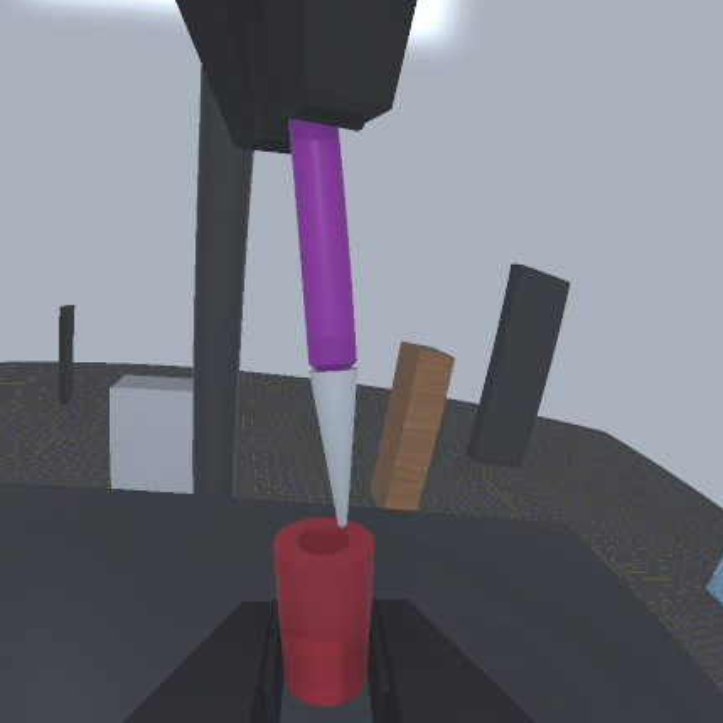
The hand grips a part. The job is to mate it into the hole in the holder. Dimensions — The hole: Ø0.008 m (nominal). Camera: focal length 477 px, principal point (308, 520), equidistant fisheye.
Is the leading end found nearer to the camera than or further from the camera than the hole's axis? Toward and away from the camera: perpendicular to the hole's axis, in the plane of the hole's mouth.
further
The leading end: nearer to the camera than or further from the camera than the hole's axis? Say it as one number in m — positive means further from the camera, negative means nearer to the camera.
0.0047
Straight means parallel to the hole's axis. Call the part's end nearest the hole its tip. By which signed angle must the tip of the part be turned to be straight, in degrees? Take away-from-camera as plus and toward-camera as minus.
+4°
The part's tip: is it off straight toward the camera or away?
Toward, by 4°.
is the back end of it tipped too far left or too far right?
left
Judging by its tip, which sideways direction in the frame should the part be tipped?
Left
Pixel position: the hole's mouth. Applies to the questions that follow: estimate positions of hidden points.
(323, 540)
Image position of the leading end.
(342, 524)
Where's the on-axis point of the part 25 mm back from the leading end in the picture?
(332, 364)
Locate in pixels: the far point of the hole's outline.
(324, 527)
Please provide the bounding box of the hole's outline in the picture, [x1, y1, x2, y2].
[297, 527, 350, 554]
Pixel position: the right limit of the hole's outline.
(350, 540)
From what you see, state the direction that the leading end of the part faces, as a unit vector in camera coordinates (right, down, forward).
[0.08, 0.92, 0.40]
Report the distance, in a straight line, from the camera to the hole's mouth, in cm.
7.1 cm
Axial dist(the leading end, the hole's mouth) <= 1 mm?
yes
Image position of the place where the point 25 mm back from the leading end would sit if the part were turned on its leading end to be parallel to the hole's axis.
(341, 365)
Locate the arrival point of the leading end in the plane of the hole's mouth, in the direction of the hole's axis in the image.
(342, 525)
